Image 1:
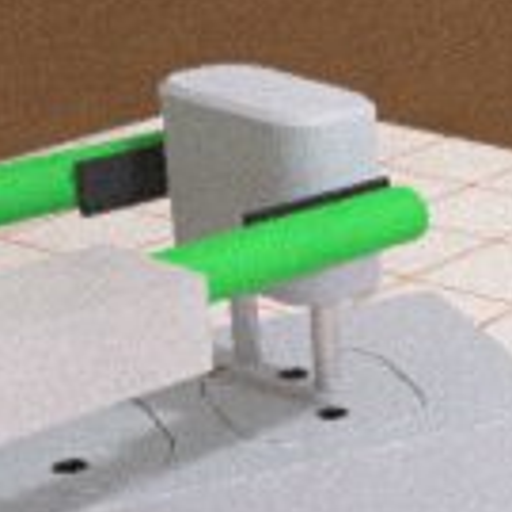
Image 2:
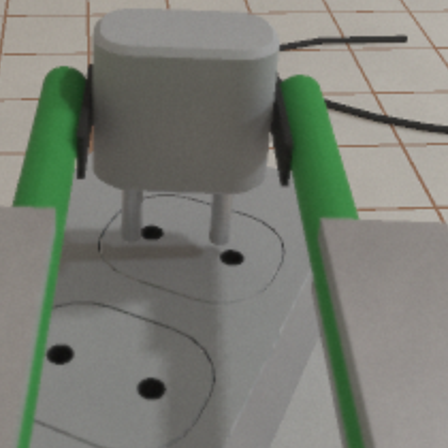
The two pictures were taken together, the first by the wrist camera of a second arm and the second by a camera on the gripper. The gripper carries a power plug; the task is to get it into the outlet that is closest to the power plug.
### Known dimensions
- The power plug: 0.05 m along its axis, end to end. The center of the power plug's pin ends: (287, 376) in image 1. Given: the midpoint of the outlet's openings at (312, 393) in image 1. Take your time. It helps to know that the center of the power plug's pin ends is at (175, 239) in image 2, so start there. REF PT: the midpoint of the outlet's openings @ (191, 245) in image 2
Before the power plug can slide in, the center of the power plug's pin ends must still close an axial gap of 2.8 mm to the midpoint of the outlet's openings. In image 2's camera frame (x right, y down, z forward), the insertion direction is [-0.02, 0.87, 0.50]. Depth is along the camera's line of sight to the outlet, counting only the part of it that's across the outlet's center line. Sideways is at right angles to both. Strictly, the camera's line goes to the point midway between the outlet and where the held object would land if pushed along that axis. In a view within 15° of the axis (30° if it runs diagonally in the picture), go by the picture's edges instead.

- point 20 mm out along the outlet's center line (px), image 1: (301, 284)
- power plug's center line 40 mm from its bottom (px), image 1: (271, 149)
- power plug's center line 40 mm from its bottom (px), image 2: (183, 74)
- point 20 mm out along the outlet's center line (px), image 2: (195, 169)
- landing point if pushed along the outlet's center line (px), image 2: (174, 249)
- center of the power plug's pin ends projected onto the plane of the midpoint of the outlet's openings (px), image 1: (289, 390)
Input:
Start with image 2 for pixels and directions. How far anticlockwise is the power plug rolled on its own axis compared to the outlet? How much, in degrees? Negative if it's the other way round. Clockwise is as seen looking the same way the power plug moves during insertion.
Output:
24.2
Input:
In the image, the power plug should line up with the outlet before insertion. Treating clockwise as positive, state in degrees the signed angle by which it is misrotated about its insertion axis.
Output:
-24.2°
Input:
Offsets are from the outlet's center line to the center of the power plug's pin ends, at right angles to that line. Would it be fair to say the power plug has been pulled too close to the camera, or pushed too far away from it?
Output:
pulled
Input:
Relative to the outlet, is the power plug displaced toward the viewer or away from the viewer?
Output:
Toward the viewer
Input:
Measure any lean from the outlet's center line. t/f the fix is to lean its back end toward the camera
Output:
true
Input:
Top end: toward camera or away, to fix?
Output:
toward
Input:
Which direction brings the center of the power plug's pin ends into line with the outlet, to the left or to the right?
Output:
right
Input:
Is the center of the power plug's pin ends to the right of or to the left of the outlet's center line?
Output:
left
